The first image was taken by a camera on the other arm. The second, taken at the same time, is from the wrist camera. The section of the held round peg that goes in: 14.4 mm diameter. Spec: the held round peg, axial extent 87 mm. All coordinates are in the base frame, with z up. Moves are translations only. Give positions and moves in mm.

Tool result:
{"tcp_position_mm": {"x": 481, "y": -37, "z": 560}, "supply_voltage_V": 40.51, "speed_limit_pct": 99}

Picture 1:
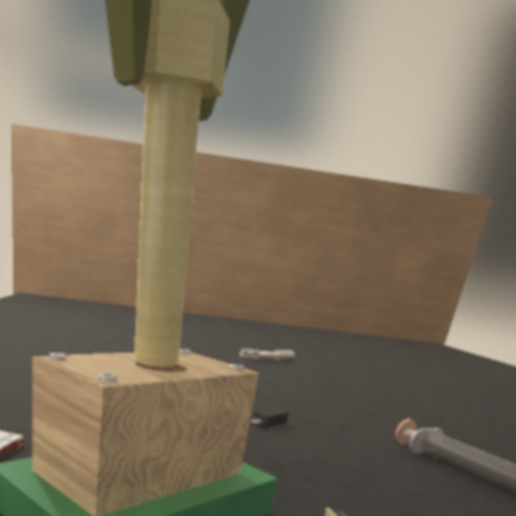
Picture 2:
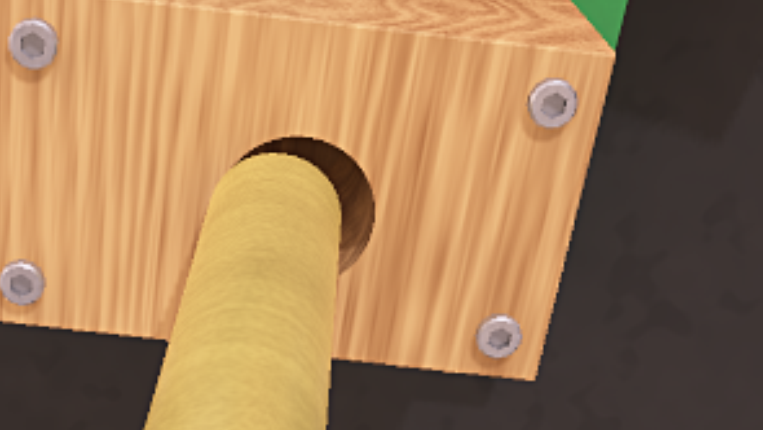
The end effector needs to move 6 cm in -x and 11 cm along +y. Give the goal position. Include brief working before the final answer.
Now at {"x": 481, "y": -37, "z": 560}
Move by {"x": -60, "y": 110, "z": 0}
x: 481 - 60 = 421
y: -37 + 110 = 73
z: 560 + 0 = 560
=> {"x": 421, "y": 73, "z": 560}
